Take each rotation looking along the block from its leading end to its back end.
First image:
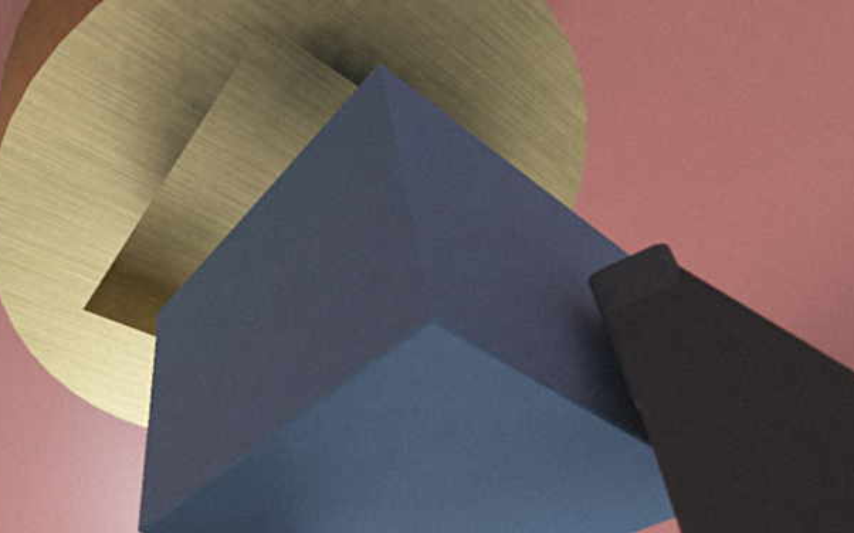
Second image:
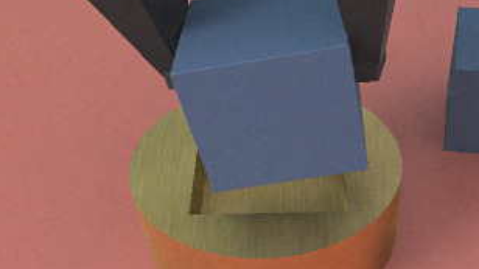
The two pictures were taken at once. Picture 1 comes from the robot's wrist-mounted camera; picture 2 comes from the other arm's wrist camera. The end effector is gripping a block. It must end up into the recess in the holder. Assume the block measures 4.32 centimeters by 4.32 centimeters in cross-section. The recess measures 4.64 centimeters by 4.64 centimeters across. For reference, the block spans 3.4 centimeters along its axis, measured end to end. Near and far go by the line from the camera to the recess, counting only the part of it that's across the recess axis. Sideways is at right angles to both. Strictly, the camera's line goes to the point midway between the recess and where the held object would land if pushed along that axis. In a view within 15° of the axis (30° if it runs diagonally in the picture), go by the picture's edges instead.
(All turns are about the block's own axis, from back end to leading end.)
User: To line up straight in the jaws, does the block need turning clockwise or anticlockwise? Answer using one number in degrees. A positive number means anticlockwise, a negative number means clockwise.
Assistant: 14
